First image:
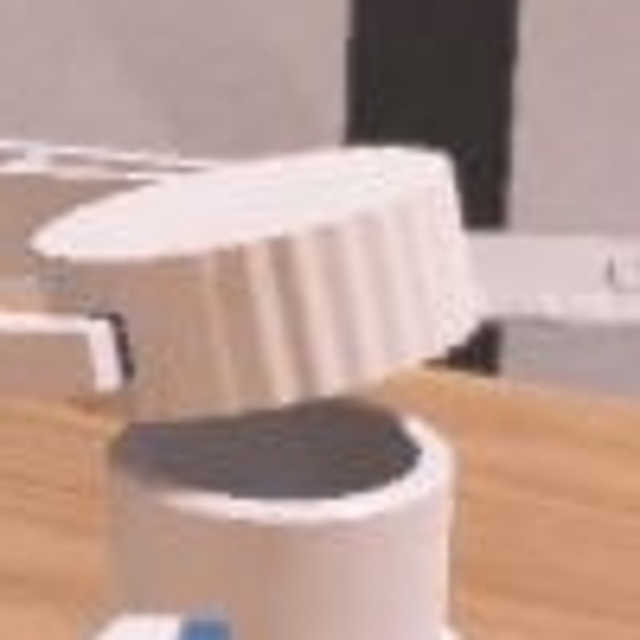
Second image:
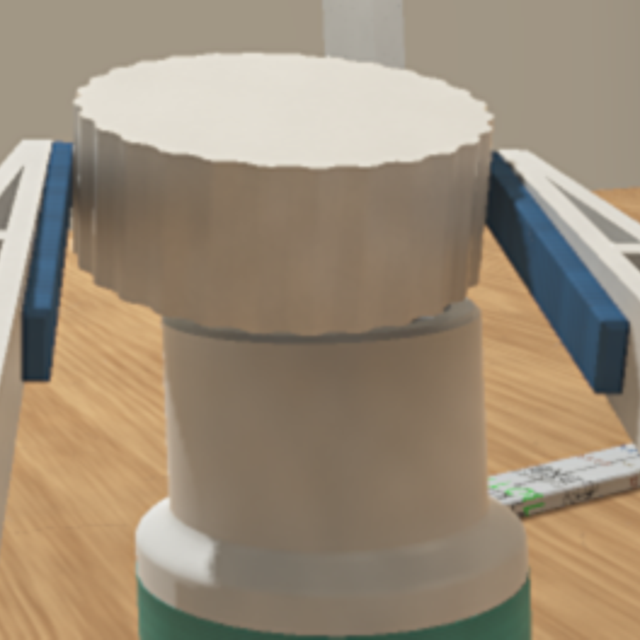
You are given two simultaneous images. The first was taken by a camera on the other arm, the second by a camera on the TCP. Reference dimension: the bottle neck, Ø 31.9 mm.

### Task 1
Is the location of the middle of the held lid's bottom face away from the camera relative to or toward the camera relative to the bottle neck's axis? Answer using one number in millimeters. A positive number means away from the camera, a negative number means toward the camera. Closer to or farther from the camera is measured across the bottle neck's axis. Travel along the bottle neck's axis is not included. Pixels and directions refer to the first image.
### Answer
7
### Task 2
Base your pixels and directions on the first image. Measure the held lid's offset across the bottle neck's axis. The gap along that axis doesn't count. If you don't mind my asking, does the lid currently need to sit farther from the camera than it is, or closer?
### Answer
closer
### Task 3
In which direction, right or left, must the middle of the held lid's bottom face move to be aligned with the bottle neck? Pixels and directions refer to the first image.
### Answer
right
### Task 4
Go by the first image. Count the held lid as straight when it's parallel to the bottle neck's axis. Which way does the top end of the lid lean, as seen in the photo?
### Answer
Left
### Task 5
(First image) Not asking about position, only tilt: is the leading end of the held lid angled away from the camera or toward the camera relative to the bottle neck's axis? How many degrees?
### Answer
toward, 6 degrees
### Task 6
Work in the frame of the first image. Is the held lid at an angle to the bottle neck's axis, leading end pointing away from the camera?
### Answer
no
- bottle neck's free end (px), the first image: (280, 448)
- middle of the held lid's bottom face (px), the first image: (272, 355)
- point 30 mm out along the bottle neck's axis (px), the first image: (289, 134)
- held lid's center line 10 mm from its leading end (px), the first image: (251, 252)
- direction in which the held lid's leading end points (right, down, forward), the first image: [0.17, 0.95, 0.27]
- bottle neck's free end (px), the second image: (318, 305)
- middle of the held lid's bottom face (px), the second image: (274, 250)
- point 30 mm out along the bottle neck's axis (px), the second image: (306, 8)
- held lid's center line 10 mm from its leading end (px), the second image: (279, 152)
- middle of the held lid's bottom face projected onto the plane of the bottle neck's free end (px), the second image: (277, 317)
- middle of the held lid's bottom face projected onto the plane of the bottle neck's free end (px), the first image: (270, 420)
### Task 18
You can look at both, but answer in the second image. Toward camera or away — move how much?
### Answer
6 mm away from the camera.
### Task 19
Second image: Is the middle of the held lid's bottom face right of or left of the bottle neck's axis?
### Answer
left
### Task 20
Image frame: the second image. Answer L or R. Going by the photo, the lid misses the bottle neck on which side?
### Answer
L
